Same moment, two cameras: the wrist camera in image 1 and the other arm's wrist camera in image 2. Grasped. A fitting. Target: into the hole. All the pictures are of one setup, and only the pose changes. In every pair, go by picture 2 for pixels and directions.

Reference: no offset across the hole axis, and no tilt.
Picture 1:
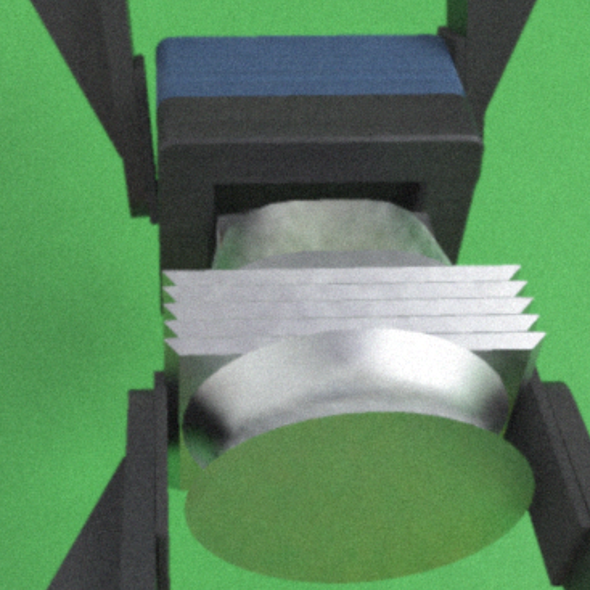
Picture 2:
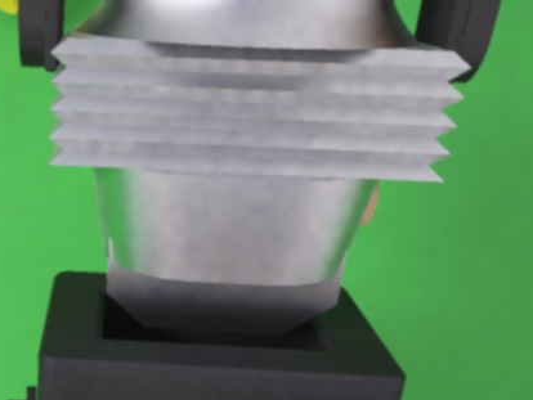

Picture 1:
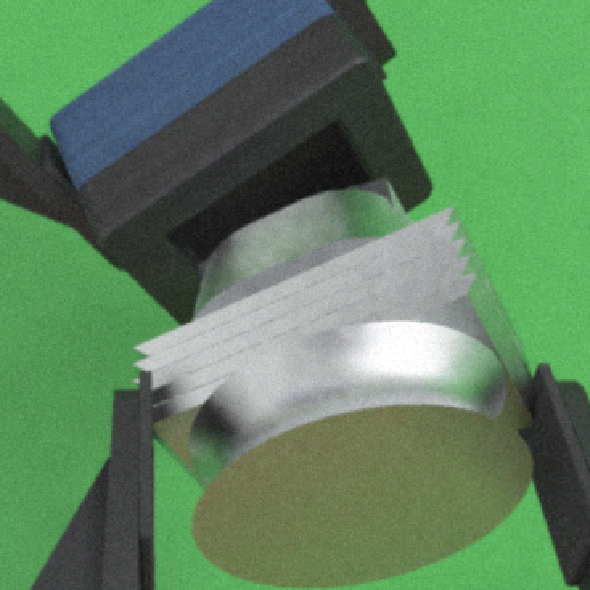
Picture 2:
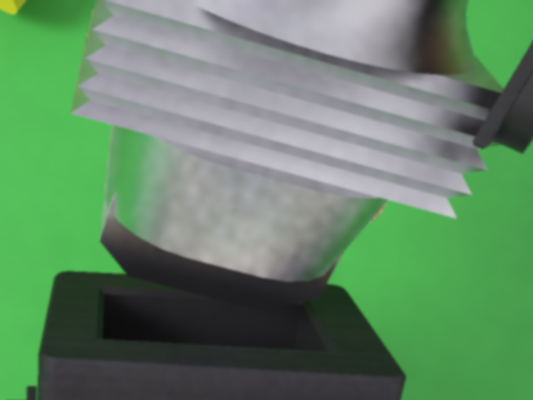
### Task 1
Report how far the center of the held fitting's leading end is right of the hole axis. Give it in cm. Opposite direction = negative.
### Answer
-0.24
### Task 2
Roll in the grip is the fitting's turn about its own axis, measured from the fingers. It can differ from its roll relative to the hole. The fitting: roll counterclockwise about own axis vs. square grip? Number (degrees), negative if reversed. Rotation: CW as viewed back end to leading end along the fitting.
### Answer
30
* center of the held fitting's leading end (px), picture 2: [192, 270]
